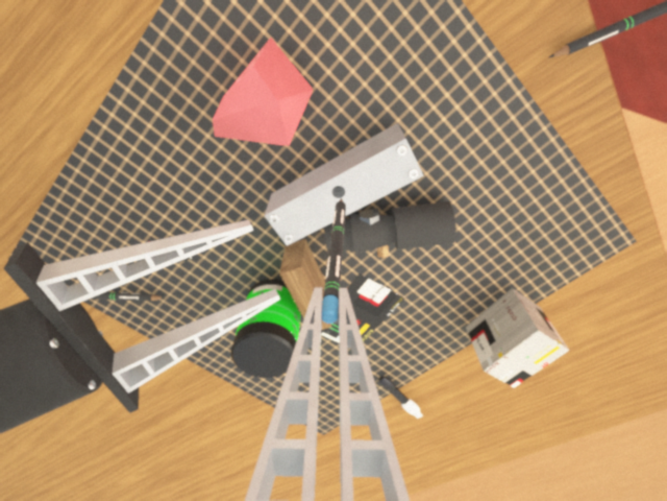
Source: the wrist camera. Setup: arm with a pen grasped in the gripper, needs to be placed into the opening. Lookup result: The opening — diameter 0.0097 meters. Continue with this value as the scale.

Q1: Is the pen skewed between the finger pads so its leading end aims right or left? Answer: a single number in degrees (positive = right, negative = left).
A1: 3

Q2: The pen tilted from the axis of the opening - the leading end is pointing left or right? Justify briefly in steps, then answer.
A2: Leading end at (341, 198)
50 mm back along its center line: (337, 234)
If it were straight, that would be at (342, 235)
The difference has a component of 4.9 px left
At about 1.74 px/mm, that's 4.9 / 1.74 = 2.8 mm
Its rear end leans asin(2.8 / 50) = 3° that way, so its leading end points right
Final answer: right

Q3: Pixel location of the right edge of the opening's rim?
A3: (345, 191)

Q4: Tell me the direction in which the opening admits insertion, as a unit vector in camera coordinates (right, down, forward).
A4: [0.00, -0.54, 0.84]

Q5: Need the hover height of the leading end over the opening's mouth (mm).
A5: 11.1

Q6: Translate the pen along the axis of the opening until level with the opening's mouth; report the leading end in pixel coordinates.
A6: (341, 192)
